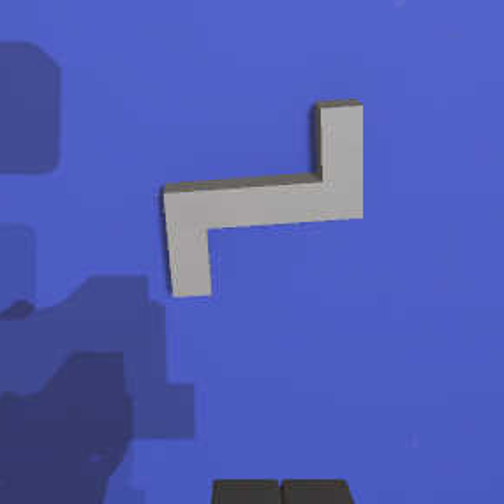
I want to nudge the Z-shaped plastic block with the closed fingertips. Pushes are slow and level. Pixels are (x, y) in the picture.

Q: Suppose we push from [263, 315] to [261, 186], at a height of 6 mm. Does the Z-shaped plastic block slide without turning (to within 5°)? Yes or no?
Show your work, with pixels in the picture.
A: In the picture, it goes mostly up.
The center of mass is at [262, 200].
The push's line passes through the center of mass.
Pushing up, through the center of mass, slides it with almost no turn.
Answer: Yes
